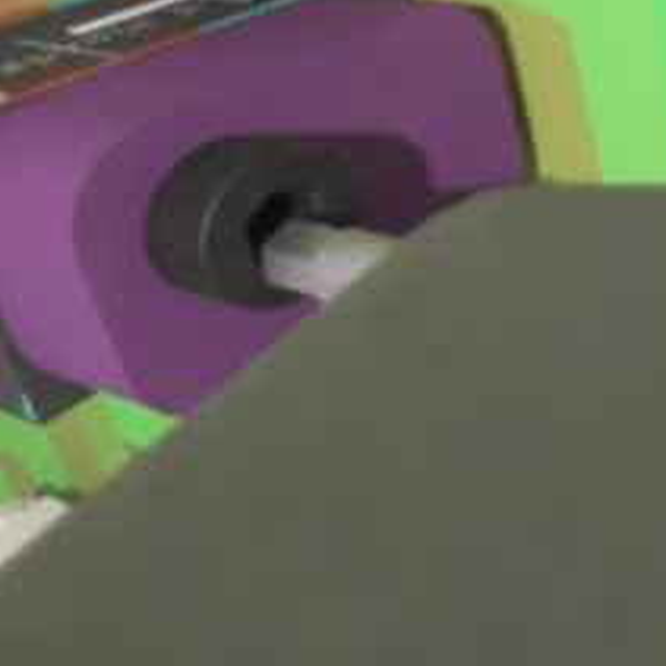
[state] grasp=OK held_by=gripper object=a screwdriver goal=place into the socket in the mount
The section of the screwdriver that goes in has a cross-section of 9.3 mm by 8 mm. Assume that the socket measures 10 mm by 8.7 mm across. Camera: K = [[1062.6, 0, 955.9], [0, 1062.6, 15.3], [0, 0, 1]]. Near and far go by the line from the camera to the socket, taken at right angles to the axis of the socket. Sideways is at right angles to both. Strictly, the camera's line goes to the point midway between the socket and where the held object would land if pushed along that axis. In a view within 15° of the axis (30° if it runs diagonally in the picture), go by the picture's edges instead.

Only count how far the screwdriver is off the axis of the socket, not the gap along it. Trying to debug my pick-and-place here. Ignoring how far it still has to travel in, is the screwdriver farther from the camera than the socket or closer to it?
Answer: Farther
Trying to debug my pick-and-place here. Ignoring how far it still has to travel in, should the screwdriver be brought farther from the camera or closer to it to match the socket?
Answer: Closer
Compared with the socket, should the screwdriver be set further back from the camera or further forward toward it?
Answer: Further forward
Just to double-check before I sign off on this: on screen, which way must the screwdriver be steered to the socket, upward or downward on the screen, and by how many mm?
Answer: Upward, 2.7 mm
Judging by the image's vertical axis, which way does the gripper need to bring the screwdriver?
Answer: Up
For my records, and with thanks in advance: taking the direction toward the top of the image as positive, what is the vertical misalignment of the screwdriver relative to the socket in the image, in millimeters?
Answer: -2.7 mm
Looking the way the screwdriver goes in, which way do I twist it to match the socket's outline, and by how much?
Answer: Counterclockwise, 9.8°
